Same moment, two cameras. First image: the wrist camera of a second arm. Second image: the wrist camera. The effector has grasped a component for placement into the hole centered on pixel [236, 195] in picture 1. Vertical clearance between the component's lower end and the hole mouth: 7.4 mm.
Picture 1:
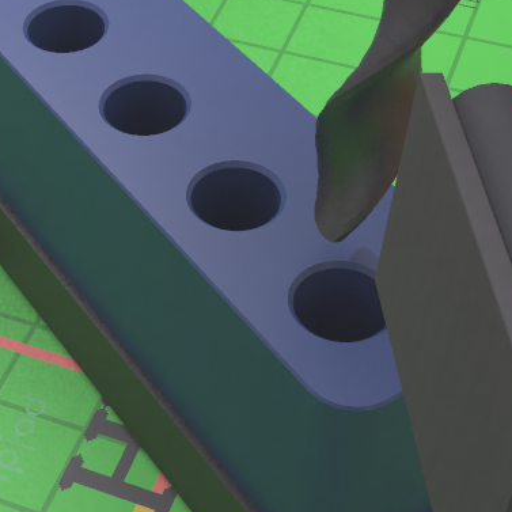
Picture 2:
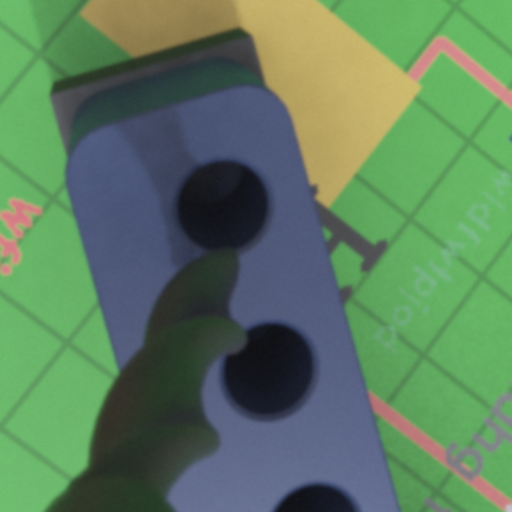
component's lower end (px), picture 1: (334, 212)
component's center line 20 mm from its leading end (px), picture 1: (376, 97)
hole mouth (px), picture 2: (269, 370)
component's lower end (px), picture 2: (213, 289)
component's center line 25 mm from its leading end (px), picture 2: (190, 349)
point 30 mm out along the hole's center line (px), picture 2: (303, 456)
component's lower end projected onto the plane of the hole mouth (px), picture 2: (208, 274)
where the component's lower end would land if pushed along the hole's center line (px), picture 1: (329, 248)
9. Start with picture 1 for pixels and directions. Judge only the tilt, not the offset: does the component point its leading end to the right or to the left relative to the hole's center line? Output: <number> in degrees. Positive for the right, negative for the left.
-11
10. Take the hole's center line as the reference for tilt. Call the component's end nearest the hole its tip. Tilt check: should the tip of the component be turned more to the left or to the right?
right
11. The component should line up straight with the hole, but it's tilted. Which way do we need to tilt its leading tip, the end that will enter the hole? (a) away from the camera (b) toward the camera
a
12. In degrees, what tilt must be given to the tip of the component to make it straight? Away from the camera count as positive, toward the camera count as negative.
+4°
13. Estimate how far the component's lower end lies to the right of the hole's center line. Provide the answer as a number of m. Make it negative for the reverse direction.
0.0139
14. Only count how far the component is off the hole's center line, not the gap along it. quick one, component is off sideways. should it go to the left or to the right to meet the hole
to the left
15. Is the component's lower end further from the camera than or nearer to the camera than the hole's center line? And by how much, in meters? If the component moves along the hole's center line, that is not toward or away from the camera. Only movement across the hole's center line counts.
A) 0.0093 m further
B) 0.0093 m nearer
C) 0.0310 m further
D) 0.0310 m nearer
B
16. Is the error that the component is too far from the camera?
No
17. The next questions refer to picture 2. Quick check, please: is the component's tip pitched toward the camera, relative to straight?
No
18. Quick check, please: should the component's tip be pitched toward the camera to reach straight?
Yes
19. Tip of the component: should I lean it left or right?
Left.
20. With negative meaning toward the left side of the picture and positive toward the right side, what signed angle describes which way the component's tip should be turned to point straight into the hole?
-11°
